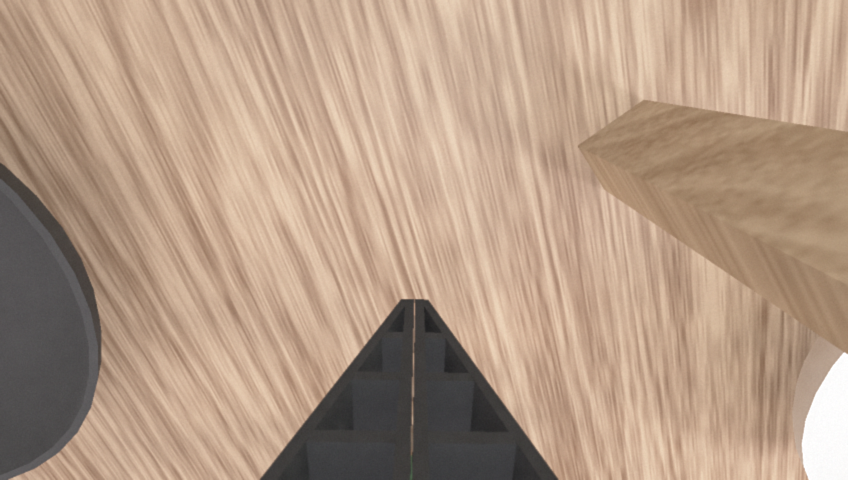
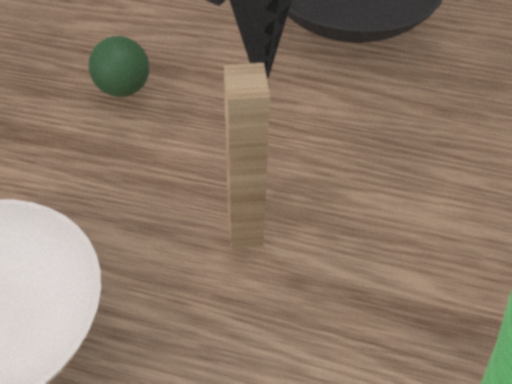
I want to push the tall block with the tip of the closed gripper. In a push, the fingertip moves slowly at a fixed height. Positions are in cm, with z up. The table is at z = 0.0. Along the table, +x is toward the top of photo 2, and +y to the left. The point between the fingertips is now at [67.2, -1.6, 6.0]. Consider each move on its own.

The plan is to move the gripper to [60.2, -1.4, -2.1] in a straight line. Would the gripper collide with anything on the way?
Yes

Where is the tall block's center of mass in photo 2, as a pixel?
[245, 165]

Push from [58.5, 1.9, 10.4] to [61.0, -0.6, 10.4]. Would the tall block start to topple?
Yes

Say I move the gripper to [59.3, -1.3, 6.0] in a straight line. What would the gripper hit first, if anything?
The tall block
